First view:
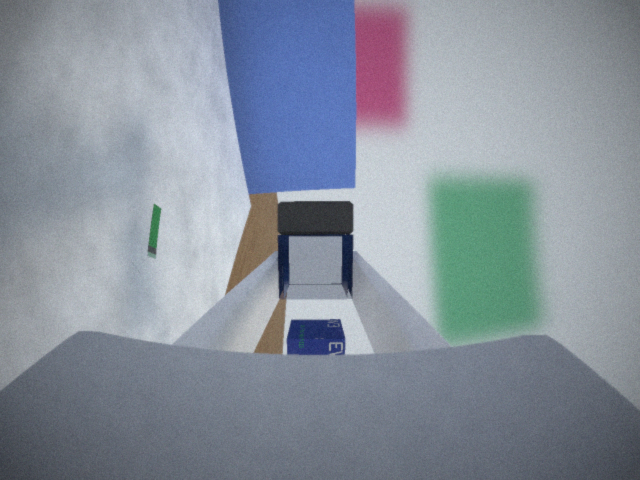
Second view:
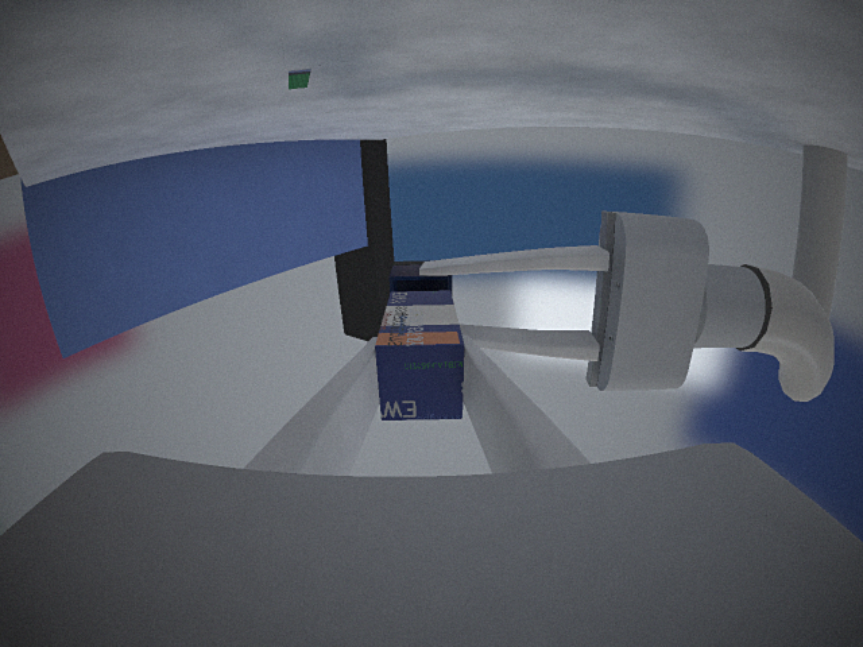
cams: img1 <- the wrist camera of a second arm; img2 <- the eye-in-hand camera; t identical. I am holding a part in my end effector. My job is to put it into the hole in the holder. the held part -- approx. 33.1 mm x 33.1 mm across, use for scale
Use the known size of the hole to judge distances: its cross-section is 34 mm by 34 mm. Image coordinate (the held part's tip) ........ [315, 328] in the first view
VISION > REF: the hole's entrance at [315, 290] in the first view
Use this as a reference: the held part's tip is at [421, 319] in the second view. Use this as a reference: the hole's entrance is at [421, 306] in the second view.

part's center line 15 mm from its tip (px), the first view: [316, 350]
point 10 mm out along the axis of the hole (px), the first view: [315, 306]
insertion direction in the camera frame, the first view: [0.00, -1.00, -0.07]
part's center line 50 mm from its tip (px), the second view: [421, 356]
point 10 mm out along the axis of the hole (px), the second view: [421, 311]
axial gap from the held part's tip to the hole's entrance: 24.0 mm
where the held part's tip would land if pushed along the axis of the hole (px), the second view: [421, 306]
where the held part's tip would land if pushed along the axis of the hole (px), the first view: [315, 290]
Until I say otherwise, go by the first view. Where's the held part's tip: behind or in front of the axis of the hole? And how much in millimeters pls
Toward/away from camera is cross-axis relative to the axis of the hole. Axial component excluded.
0.0 mm
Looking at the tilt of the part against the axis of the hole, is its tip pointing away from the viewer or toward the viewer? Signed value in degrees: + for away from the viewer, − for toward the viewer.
0
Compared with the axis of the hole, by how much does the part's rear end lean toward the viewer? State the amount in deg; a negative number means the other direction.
0
